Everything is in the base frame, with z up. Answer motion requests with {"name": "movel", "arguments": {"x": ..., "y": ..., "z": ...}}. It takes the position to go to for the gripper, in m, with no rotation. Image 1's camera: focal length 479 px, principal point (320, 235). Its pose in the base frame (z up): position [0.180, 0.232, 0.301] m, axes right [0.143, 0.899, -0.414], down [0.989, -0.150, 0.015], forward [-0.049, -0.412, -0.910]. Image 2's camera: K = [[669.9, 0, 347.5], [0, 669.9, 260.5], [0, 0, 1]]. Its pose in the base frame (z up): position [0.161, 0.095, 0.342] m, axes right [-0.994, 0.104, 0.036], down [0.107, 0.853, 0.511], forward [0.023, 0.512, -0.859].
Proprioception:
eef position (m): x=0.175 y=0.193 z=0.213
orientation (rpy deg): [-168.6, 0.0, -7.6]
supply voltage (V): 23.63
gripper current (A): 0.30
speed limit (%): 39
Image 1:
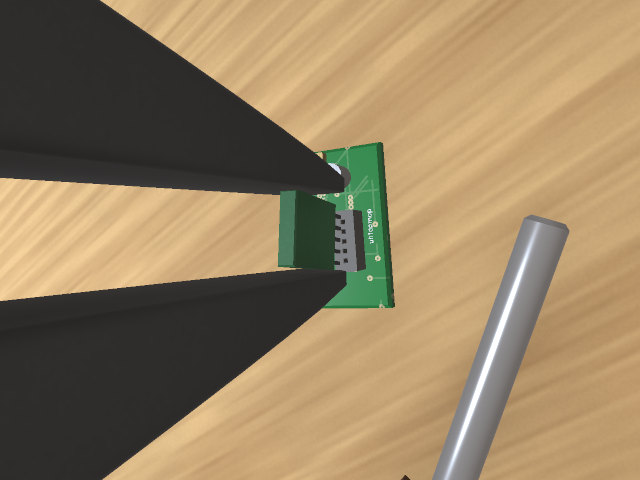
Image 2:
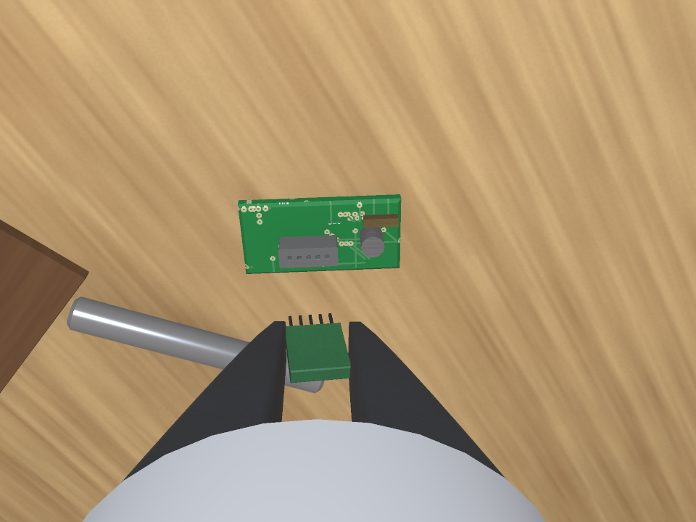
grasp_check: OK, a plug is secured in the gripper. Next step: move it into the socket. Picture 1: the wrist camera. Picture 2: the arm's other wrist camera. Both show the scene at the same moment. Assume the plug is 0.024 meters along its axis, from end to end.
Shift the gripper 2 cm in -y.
{"name": "movel", "arguments": {"x": 0.175, "y": 0.173, "z": 0.213}}
